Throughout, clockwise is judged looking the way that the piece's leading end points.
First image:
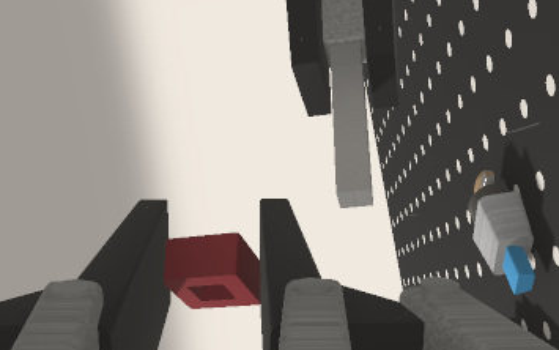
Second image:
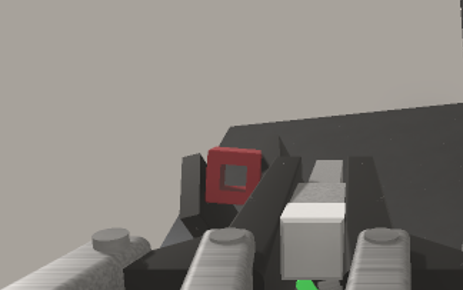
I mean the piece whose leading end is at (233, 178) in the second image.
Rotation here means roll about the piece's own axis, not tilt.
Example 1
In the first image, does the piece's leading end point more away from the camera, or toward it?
away
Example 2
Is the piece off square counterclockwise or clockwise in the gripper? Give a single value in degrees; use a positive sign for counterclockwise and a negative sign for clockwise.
+19
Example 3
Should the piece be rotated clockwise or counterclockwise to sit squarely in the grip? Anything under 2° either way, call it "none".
clockwise
